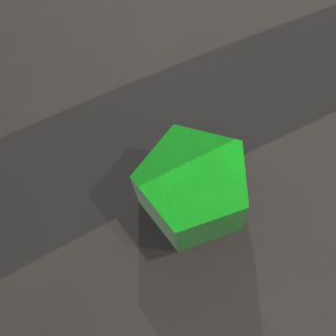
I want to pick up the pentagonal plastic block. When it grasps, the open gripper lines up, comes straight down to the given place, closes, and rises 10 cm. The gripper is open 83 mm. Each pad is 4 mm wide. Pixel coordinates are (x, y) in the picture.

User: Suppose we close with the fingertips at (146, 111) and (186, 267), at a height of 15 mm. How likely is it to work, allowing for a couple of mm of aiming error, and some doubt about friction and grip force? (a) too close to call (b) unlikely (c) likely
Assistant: c
